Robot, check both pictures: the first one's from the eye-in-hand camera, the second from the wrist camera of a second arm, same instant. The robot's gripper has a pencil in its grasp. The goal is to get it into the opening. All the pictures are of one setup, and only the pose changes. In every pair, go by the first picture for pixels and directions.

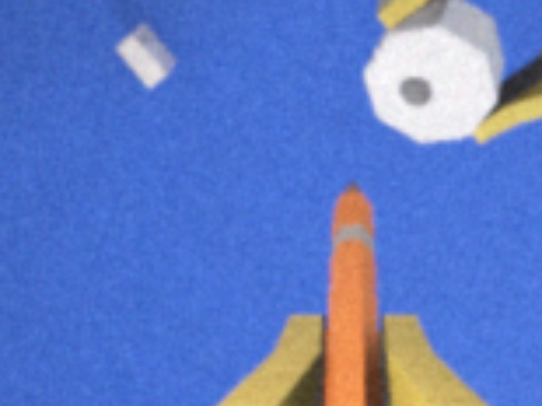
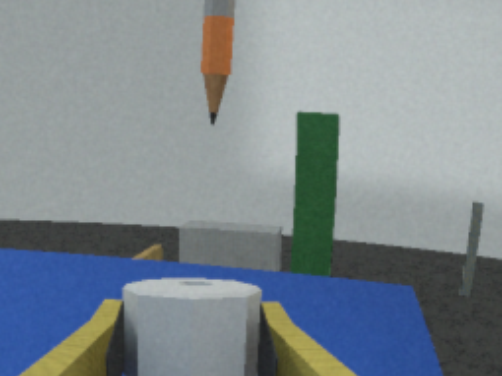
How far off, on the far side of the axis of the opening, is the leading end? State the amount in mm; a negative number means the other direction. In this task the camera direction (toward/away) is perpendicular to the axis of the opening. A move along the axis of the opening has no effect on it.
3.2
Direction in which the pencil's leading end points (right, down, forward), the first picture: [-0.03, -0.52, 0.85]
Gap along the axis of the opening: 56.1 mm

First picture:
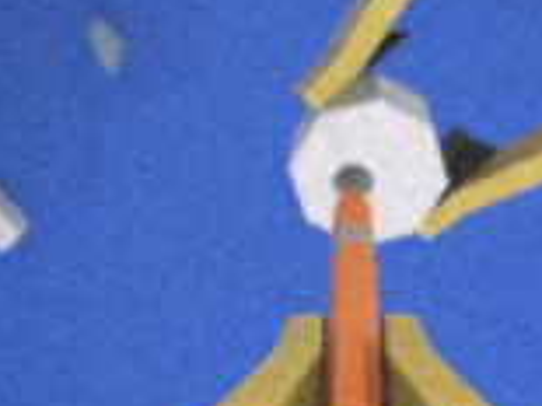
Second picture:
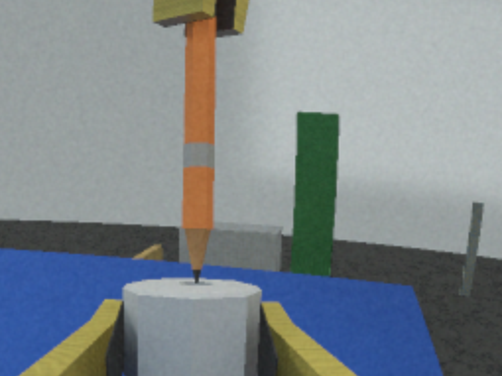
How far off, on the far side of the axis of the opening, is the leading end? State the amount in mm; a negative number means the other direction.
0.0
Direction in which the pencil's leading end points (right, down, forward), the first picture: [-0.03, -0.52, 0.85]
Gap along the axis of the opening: 0.1 mm
